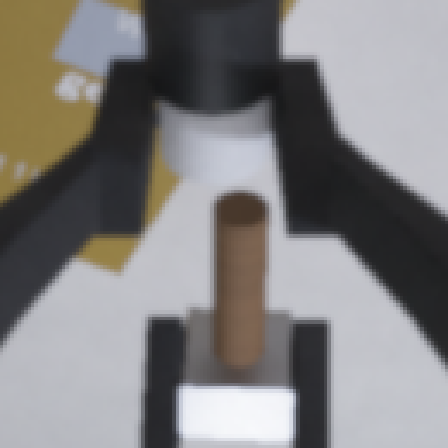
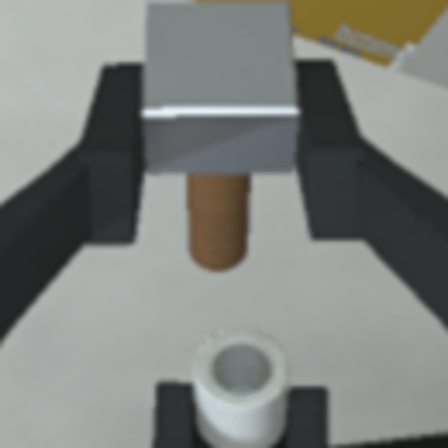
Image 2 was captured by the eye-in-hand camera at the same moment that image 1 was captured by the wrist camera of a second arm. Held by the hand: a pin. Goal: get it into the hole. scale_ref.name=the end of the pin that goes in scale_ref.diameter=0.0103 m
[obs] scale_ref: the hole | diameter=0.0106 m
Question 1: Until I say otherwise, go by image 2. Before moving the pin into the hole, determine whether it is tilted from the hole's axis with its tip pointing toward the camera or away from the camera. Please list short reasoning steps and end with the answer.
Tip at (218, 246)
30 mm back along its center line: (218, 138)
If it were straight, that would be at (215, 119)
The difference has a component of 17.5 px toward the camera
At about 4.65 px/mm, that's 17.5 / 4.65 = 3.8 mm
Its rear end leans asin(3.8 / 30) = 7° that way, so its tip points away from the camera
=> Away
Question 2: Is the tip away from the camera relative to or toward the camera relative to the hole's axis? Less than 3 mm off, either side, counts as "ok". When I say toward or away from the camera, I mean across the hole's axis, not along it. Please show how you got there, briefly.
Image 2: tip at (218, 246), hole at (241, 365)
Image 1: tip at (240, 208), hole at (215, 147)
Let g be the gap along the axis, d the offset away from image 2's camera, and s the offset to the right in image 2
s ≈ -3.8 mm
In image 2 it looks 19.7 mm out along the axis: 0.56 g + 0.83 d + 0.01 s = 19.7
In image 1 it looks 10.7 mm out along the axis: 0.71 g - 0.7 d - 0.03 s = 10.7
Solving: g = 23.0 mm, d = 8.2 mm
=> Away
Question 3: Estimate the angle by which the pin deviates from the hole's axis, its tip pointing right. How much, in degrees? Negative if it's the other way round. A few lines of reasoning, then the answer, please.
Tip at (218, 246)
30 mm back along its center line: (218, 138)
If it were straight, that would be at (215, 119)
The difference has a component of 3.0 px right
At about 6.6 px/mm, that's 3.0 / 6.6 = 0.5 mm
Its rear end leans asin(0.5 / 30) = 1° that way, so its tip points left
=> -1
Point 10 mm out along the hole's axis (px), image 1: (216, 191)
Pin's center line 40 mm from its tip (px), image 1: (237, 365)
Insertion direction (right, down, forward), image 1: [-0.02, -0.73, -0.68]
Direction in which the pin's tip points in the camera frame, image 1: [0.00, -0.81, -0.59]
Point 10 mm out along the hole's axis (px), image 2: (241, 332)
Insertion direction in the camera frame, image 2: [0.02, 0.74, 0.67]
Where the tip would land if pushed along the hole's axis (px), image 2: (219, 327)
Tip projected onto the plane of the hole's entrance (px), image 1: (240, 111)
